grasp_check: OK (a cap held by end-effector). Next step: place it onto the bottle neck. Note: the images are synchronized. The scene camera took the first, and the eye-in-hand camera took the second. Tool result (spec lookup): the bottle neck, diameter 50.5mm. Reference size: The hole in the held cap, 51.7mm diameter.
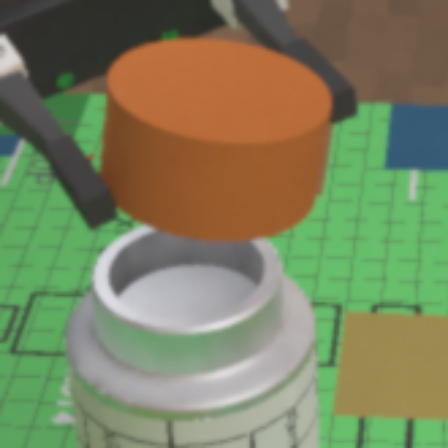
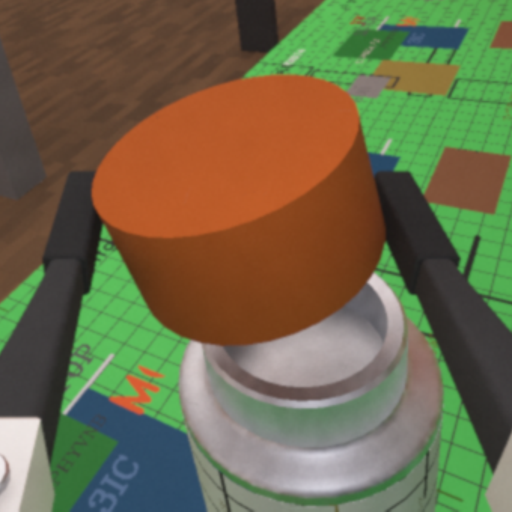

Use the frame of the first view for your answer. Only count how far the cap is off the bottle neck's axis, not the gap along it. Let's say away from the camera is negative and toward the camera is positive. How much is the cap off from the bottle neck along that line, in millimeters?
-3.7 mm
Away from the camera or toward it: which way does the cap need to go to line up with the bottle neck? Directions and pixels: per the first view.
toward
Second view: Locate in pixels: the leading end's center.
(257, 245)
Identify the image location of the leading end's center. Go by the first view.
(208, 183)
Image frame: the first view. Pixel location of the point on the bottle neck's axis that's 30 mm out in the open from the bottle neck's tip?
(179, 176)
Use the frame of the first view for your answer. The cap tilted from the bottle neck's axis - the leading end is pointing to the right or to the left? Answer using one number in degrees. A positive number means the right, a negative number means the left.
-10
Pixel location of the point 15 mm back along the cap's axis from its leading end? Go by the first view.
(214, 133)
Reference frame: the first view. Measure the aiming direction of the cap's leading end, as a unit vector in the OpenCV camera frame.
[-0.16, 0.87, 0.46]
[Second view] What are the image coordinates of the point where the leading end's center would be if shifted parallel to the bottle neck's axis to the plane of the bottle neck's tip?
(267, 322)
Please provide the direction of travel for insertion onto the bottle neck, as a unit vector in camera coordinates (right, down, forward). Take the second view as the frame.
[0.16, 0.85, 0.50]
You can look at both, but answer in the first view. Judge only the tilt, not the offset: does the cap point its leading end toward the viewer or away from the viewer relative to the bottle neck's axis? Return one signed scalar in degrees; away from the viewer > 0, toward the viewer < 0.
-4
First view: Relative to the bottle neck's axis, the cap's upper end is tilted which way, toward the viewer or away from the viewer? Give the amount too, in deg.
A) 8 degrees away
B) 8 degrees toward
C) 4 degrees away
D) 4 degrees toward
C
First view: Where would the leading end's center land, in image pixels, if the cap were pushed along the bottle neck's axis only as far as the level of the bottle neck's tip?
(213, 259)
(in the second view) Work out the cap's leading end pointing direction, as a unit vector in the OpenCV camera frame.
[0.33, 0.81, 0.48]
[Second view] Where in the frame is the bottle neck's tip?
(299, 315)
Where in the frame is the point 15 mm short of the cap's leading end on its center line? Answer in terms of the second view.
(237, 194)
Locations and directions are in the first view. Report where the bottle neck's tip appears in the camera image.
(186, 270)
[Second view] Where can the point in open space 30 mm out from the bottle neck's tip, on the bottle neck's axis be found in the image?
(290, 219)
